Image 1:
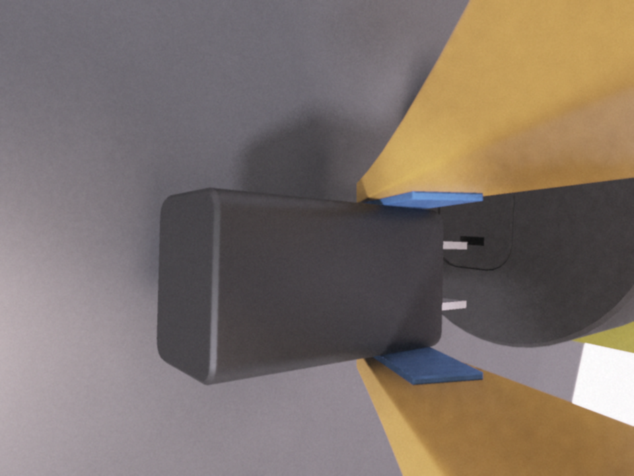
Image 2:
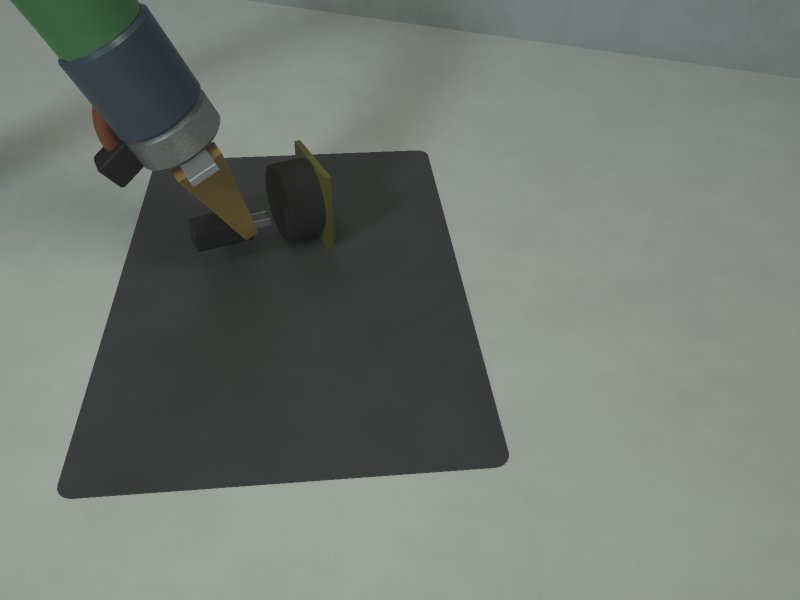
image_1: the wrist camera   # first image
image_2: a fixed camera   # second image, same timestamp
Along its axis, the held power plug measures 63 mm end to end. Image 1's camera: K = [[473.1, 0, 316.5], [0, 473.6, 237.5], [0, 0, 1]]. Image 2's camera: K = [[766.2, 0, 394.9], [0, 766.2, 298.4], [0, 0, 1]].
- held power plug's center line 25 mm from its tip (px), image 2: [239, 224]
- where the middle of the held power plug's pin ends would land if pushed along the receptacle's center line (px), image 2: [284, 214]
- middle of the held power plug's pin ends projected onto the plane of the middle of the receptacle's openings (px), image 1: [490, 271]
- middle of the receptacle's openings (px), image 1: [472, 215]
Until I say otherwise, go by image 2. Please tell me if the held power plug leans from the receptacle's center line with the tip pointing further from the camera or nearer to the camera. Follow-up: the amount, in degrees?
1 degree nearer
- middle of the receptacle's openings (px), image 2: [279, 211]
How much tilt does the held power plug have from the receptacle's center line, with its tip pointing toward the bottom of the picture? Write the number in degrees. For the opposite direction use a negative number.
1
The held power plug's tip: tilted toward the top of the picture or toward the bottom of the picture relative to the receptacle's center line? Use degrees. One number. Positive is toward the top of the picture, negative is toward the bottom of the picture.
-1
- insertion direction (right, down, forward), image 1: [0.79, 0.00, 0.61]
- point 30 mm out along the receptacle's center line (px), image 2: [245, 220]
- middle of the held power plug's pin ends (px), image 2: [268, 218]
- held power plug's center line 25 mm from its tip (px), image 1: [375, 276]
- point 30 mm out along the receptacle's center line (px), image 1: [388, 210]
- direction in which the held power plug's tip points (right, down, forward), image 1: [0.79, 0.03, 0.61]
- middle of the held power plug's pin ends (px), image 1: [455, 274]
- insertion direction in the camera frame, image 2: [0.90, -0.27, 0.35]
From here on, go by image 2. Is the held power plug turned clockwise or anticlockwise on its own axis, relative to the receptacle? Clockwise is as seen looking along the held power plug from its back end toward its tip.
anticlockwise
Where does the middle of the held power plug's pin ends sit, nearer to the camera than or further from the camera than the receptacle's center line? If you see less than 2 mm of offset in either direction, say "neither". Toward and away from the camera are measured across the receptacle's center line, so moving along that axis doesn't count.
nearer
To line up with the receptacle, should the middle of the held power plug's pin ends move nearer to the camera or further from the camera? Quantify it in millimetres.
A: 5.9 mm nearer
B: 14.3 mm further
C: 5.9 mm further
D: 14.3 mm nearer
B
